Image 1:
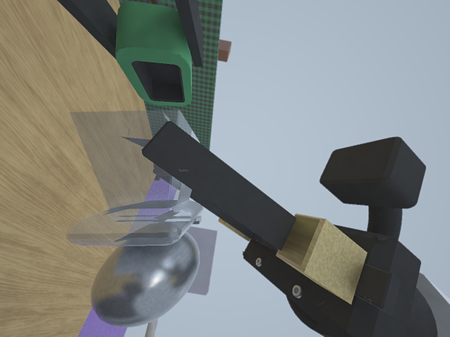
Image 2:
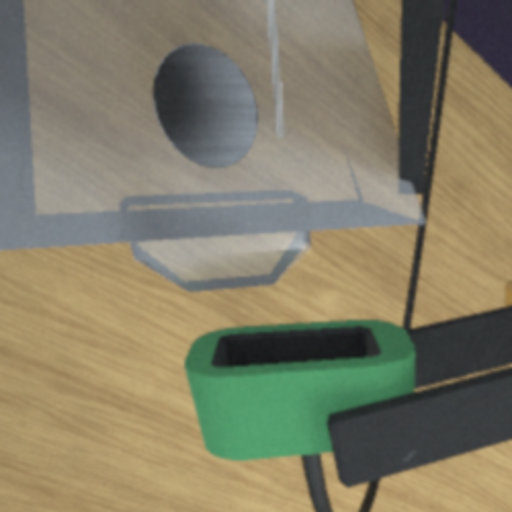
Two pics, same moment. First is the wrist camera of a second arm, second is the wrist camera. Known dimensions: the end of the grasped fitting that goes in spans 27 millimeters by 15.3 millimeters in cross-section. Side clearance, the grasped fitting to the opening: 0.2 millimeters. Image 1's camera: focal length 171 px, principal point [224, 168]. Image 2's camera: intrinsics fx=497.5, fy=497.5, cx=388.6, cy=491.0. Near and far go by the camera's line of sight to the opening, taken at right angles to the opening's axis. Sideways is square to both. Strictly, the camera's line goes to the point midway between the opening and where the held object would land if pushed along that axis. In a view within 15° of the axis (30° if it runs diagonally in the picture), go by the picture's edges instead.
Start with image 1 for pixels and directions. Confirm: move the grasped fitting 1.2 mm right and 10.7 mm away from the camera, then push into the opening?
No. That move goes the wrong way. Twist the grasped fitting 10° clockwise, as seen from its rear end. Move the grasped fitting 1.2 mm right and 10.7 mm toward the camera. Then push it straight in.

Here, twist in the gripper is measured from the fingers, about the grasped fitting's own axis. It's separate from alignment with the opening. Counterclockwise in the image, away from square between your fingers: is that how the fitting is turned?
Yes
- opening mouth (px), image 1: [163, 85]
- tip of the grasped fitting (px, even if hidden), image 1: [159, 117]
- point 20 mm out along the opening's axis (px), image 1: [162, 129]
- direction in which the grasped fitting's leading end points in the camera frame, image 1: [-0.02, -0.99, 0.10]
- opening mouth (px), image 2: [297, 344]
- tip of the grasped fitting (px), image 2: [230, 282]
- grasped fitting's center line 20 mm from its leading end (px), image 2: [204, 141]
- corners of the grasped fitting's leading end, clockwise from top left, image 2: [185, 281], [268, 274], [276, 284], [187, 292]
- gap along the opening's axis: 10.5 mm
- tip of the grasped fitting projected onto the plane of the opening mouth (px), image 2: [241, 342]
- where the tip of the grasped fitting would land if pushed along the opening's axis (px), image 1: [160, 97]

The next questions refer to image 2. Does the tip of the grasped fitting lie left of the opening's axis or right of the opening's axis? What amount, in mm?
10.0 mm left

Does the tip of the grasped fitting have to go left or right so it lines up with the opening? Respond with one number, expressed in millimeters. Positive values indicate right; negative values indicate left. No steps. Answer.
10.0
